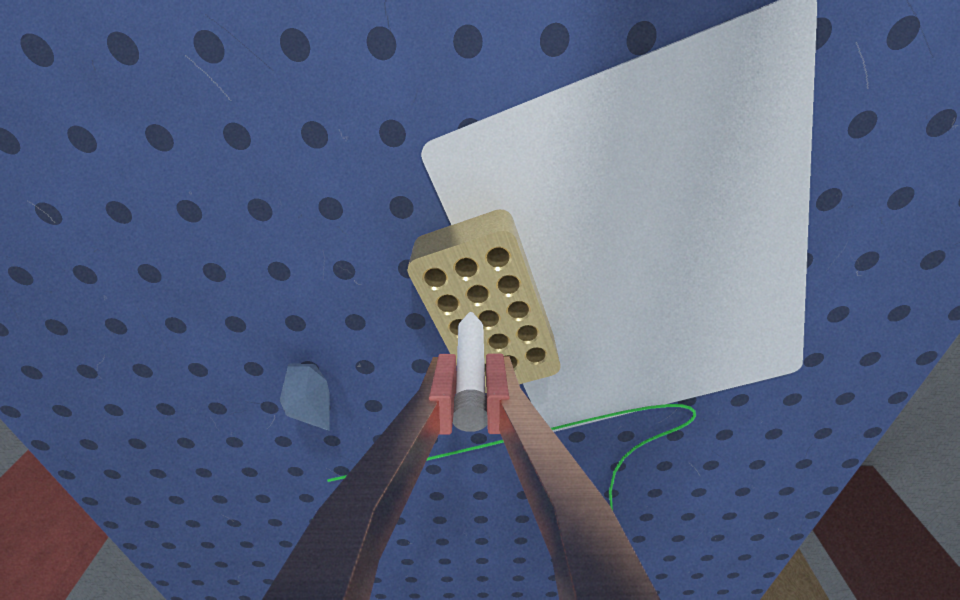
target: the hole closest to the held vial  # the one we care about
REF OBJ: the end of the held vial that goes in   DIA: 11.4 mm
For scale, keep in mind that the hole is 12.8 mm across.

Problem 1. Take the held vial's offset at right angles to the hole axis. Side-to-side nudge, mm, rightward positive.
-3 mm
